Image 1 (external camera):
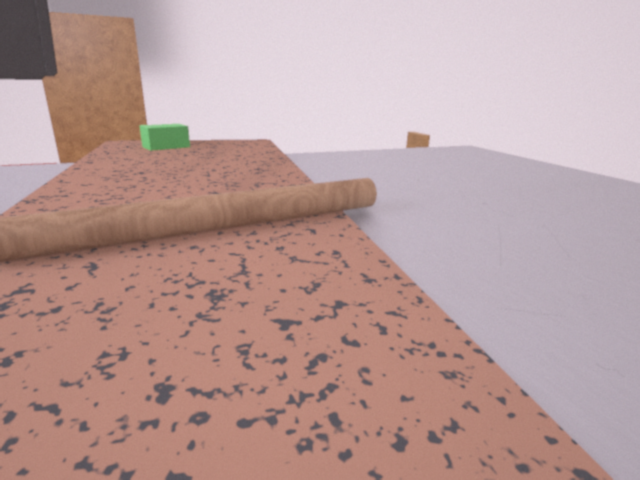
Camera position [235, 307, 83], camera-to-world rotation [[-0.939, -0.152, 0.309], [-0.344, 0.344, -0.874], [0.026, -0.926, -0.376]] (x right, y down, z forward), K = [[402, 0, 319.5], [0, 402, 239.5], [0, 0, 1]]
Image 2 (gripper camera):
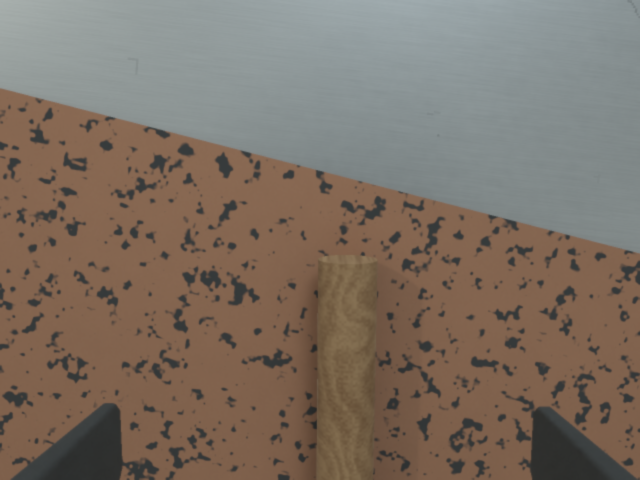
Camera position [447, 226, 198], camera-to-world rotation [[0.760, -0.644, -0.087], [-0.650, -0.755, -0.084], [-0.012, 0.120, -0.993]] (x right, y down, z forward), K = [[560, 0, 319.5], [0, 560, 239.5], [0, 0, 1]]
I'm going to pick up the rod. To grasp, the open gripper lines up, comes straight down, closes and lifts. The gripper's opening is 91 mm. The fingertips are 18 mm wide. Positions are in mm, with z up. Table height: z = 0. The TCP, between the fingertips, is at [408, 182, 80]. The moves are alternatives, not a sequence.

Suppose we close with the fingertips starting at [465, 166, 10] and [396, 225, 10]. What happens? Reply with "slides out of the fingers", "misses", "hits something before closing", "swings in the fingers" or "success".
success

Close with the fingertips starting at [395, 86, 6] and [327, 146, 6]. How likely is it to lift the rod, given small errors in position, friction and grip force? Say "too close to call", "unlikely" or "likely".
likely

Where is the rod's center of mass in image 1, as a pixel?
[217, 211]
